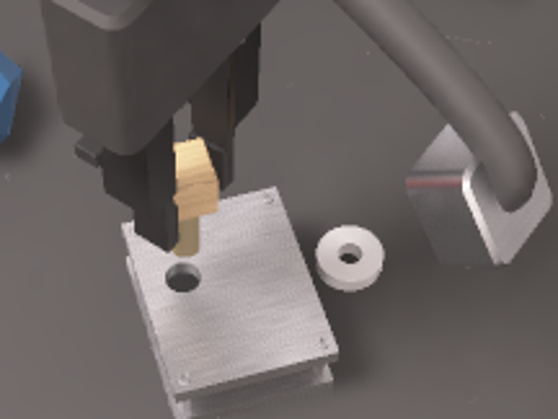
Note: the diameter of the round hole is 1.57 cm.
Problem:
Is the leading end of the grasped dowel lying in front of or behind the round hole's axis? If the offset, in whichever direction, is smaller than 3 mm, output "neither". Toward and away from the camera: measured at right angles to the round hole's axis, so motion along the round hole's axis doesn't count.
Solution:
neither

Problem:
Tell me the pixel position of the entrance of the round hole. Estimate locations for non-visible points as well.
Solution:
(183, 277)

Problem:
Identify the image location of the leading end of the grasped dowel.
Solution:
(185, 245)

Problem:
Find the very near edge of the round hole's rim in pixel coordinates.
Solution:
(183, 292)

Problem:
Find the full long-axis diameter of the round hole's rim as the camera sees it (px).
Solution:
36

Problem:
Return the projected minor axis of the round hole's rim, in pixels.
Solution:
30

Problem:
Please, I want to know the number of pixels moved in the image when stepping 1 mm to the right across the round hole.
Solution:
2.3

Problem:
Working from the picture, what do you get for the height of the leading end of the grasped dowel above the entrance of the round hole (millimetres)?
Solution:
20.6

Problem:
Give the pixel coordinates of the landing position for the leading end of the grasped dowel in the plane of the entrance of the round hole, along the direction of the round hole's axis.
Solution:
(186, 274)
